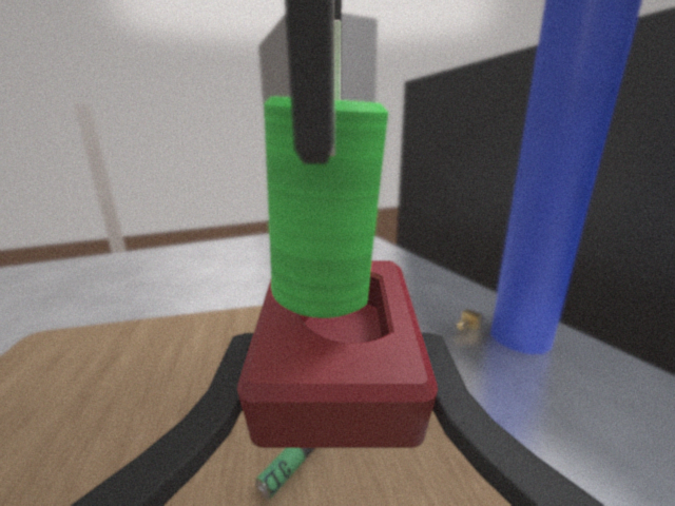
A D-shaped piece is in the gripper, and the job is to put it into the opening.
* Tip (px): (322,290)
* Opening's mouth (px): (351,300)
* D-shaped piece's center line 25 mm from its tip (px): (327,168)
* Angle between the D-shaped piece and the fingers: 4 degrees
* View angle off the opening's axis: 50 degrees
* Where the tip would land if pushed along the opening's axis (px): (323,309)
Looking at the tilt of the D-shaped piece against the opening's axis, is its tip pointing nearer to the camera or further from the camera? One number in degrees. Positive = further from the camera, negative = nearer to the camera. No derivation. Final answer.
-5
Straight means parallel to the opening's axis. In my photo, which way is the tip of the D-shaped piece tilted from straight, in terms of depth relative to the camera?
Toward the camera
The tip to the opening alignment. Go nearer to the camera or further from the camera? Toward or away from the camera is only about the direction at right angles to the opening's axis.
Further
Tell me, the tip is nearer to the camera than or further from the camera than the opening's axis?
Nearer
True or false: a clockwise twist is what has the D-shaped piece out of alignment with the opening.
False
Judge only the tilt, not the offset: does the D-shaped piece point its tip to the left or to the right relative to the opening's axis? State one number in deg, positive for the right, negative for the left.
-3
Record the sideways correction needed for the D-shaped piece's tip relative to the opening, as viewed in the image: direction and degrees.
Right, 3°
